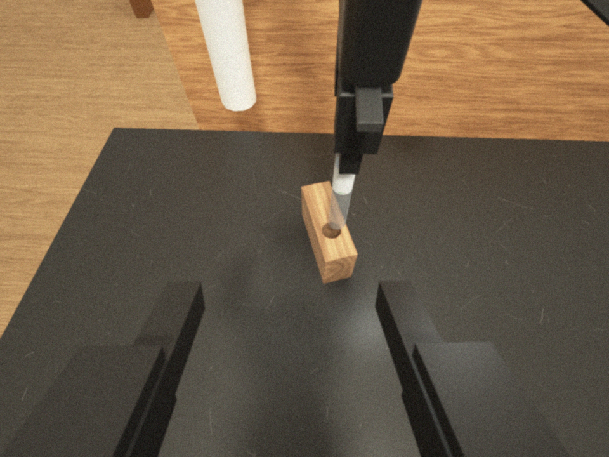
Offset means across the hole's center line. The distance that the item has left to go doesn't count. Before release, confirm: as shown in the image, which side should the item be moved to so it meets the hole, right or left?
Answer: Left
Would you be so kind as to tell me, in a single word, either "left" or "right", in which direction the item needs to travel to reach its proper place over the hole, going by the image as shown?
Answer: left
